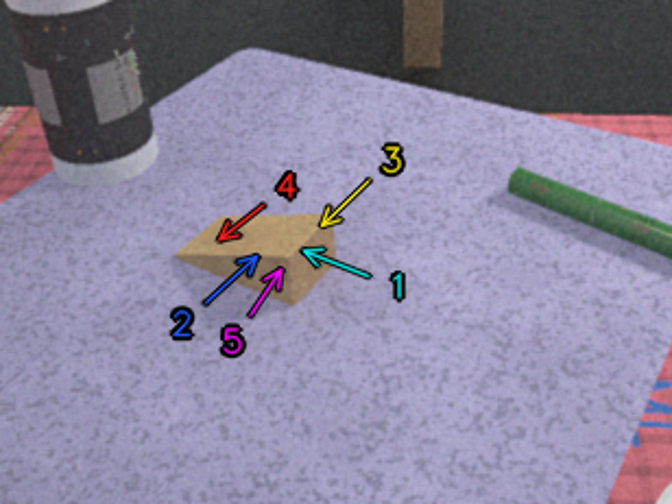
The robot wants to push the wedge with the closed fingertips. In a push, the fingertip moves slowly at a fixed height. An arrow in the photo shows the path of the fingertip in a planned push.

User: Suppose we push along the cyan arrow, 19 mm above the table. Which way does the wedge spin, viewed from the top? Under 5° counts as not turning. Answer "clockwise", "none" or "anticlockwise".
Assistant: none
